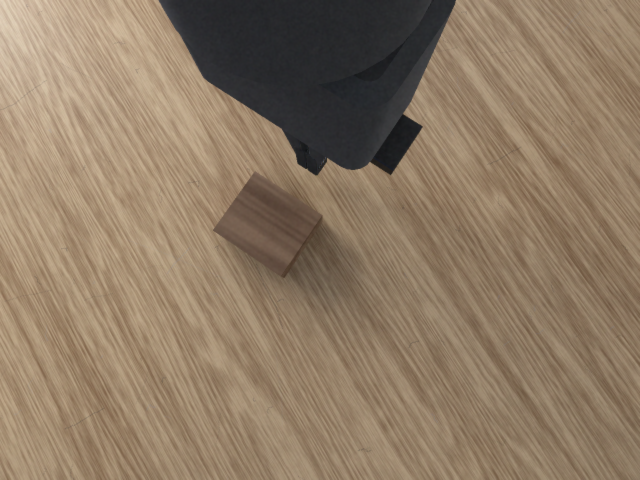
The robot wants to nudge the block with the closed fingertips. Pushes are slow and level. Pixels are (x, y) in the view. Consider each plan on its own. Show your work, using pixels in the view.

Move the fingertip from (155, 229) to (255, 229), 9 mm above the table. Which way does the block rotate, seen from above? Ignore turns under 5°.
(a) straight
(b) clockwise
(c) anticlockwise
Center of mass: (270, 226)
Looking along the push, its line passes 2 mm right of the center of mass.
The fingertip meets that side 33° from head-on, so it slides along it, and the force ends up right of the center of mass.
That turns it counterclockwise.
Answer: c

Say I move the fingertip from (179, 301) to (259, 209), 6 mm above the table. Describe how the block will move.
Center of mass: (270, 226)
Looking along the push, its line passes 11 mm left of the center of mass.
Pushing on the left turns it clockwise.
Answer: It slides, and turns clockwise by about 25° (seen from above).

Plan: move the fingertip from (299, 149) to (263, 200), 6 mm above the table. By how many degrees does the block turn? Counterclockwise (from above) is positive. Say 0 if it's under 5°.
Center of mass: (270, 226)
Looking along the push, its line passes 12 mm right of the center of mass.
Pushing on the right turns it counterclockwise.
Answer: 11

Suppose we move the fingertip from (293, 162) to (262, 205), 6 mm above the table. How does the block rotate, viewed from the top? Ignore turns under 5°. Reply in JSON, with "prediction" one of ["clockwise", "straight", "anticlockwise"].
Center of mass: (270, 226)
Looking along the push, its line passes 11 mm right of the center of mass.
Pushing on the right turns it counterclockwise.
Answer: {"prediction": "anticlockwise"}

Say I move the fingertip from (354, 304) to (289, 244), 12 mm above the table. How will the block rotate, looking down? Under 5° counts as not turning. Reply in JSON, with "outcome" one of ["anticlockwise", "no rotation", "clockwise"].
Center of mass: (270, 226)
The line of the push goes through the center of mass.
That leaves almost no lever to turn it.
Answer: {"outcome": "no rotation"}

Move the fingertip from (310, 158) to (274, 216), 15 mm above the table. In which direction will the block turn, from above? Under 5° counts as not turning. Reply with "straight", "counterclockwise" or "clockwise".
Center of mass: (270, 226)
Looking along the push, its line passes 1 mm left of the center of mass.
That leaves almost no lever to turn it.
Answer: straight

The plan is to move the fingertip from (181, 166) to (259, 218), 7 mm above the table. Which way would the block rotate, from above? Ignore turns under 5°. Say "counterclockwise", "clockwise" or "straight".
Center of mass: (270, 226)
The line of the push goes through the center of mass.
That leaves almost no lever to turn it.
Answer: straight

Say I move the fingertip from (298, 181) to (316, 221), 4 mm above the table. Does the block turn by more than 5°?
Center of mass: (270, 226)
Looking along the push, its line passes 25 mm left of the center of mass.
Pushing on the left turns it clockwise.
Answer: Yes.
